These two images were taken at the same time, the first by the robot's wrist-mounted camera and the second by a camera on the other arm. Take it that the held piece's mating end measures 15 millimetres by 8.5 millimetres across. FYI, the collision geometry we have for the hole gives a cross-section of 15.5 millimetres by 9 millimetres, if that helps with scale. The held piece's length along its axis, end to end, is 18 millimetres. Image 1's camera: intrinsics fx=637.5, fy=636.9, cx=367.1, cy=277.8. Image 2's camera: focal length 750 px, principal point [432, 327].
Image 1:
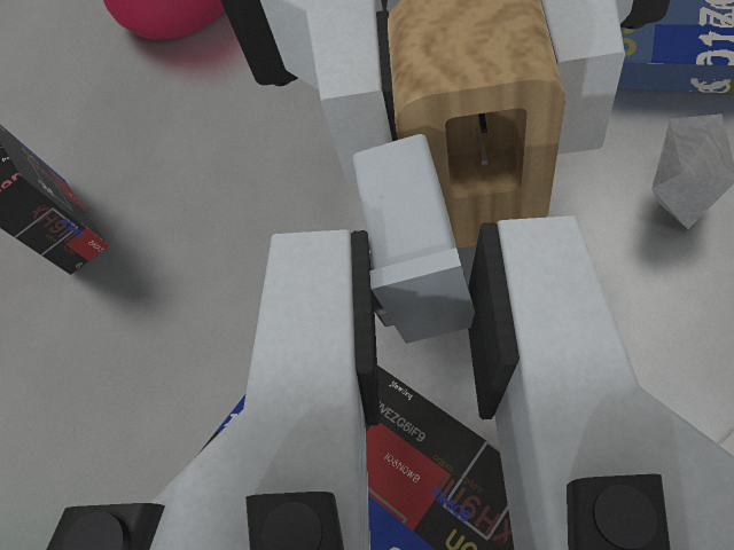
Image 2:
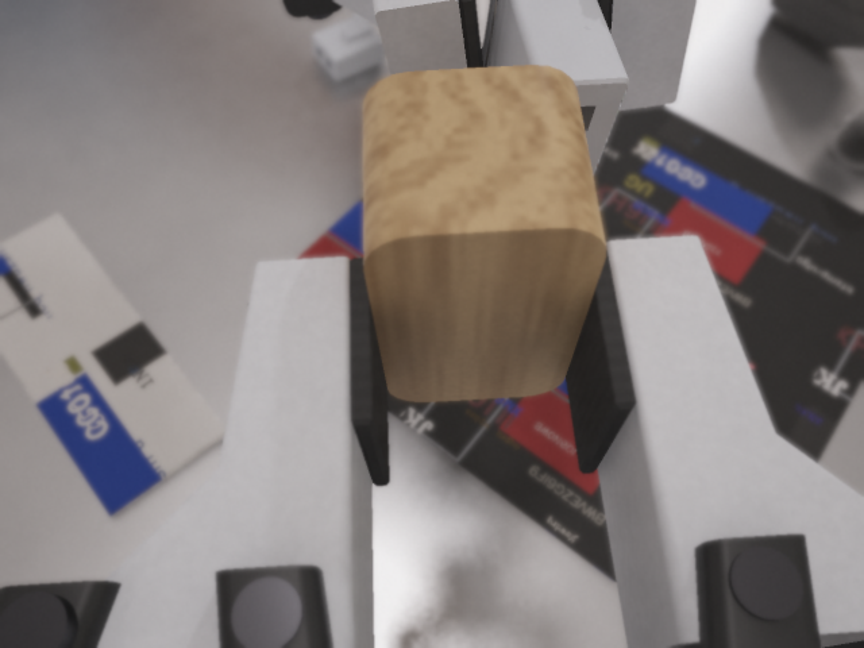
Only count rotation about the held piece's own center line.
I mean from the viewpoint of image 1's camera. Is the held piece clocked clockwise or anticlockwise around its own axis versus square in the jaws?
anticlockwise

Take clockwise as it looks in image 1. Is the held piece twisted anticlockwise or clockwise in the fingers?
anticlockwise

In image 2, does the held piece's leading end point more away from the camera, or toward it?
toward

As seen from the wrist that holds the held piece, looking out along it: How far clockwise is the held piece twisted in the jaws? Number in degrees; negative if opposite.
-12
